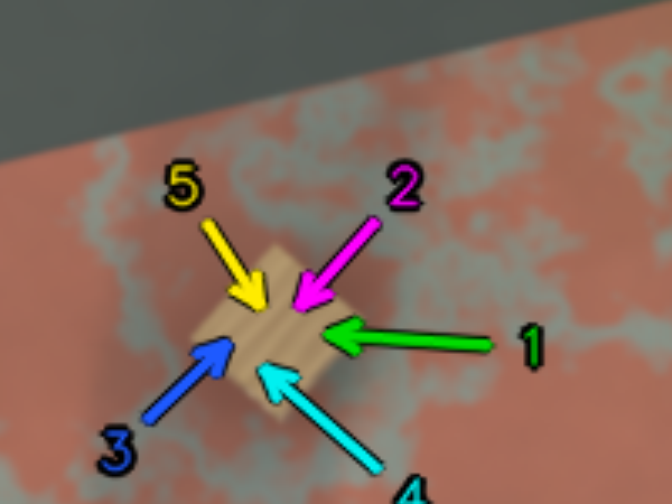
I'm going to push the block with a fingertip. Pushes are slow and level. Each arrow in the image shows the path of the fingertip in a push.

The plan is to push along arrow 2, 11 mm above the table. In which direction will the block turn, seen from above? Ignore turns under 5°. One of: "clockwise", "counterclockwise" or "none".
none
